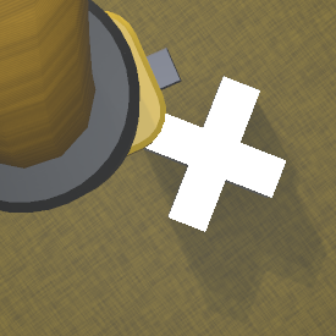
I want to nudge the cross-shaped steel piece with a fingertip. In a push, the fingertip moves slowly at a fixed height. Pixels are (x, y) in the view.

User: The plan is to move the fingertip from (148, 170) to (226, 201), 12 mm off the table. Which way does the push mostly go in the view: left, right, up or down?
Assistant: right

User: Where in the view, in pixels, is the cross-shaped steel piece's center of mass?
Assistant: (212, 155)

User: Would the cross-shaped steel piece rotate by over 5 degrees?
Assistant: Yes
